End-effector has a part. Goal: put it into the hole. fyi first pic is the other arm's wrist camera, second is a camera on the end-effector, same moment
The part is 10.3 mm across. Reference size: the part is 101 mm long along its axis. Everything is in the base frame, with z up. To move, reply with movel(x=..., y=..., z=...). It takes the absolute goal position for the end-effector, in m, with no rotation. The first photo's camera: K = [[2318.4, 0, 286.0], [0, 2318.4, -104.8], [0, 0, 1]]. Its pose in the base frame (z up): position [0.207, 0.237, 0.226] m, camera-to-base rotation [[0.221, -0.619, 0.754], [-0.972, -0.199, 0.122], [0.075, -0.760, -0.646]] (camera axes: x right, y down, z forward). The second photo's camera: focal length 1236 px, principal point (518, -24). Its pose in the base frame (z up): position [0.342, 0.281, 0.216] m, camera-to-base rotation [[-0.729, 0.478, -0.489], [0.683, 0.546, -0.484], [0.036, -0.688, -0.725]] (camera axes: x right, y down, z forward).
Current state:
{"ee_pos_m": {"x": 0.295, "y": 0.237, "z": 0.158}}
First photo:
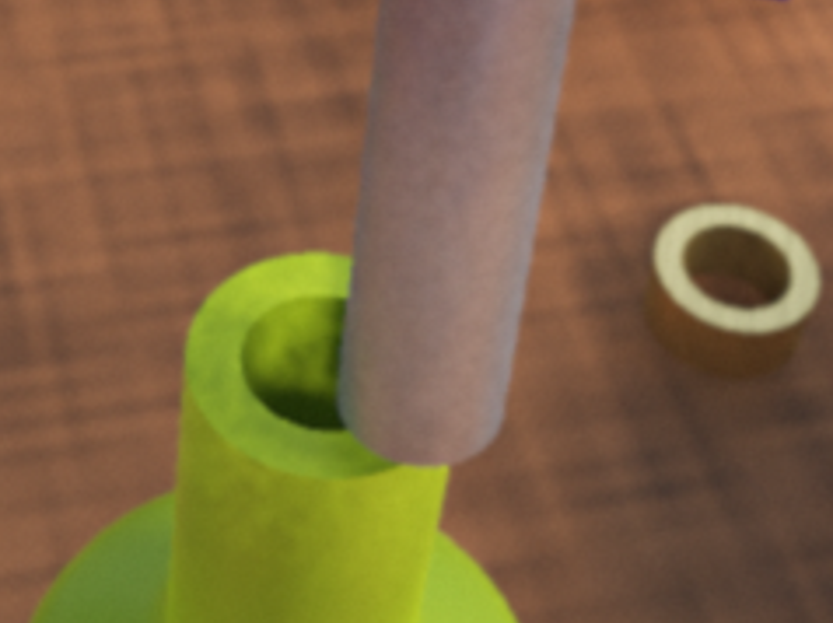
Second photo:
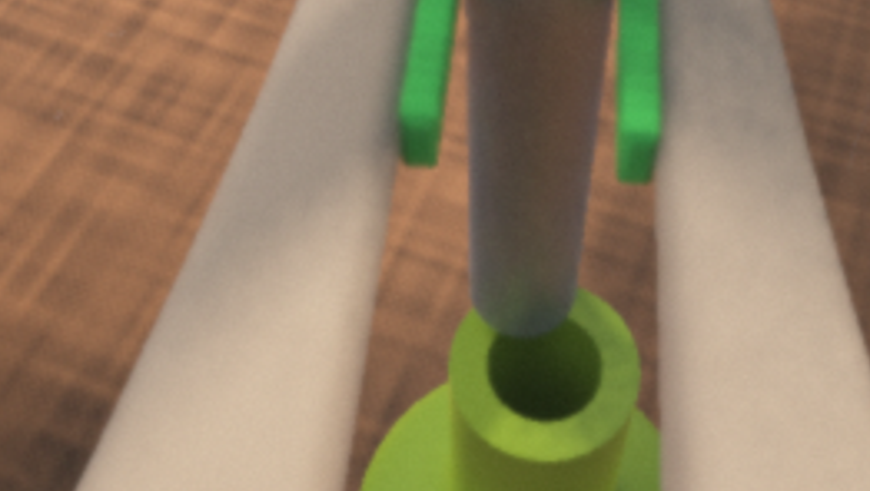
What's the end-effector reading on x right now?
0.295 m
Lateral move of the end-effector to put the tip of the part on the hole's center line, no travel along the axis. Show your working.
Now at {"x": 0.295, "y": 0.237, "z": 0.158}
Move by {"x": 0.003, "y": 0.006, "z": 0.000}
x: 0.295 + 0.003 = 0.298
y: 0.237 + 0.006 = 0.243
z: 0.158 + 0.000 = 0.158
Answer: movel(x=0.298, y=0.243, z=0.158)
